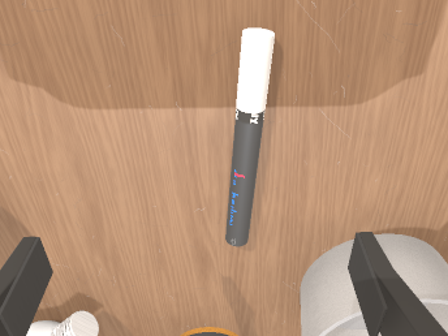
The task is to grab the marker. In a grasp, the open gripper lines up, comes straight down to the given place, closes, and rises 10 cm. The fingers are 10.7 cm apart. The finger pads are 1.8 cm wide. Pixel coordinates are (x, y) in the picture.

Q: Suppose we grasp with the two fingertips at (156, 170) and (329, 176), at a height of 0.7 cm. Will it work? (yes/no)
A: yes
